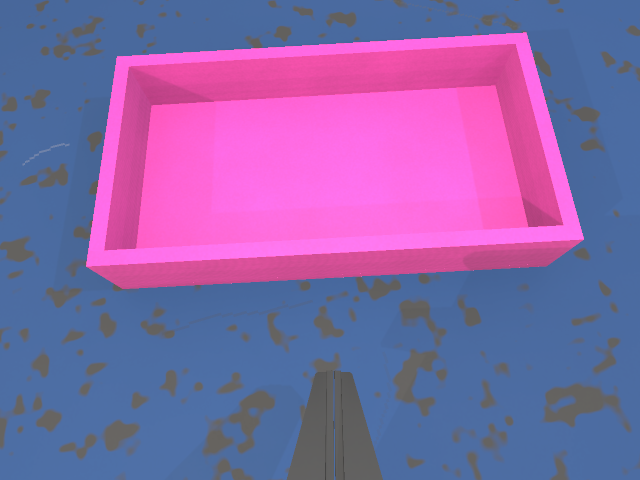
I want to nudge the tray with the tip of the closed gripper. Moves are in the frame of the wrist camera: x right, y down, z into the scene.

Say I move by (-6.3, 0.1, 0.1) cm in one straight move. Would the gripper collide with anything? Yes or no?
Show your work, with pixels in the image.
Path of the gripper's tip: (333, 381) to (65, 386)
Height above the table: 1.6 cm to 1.6 cm
Nothing is in the way.
Answer: No
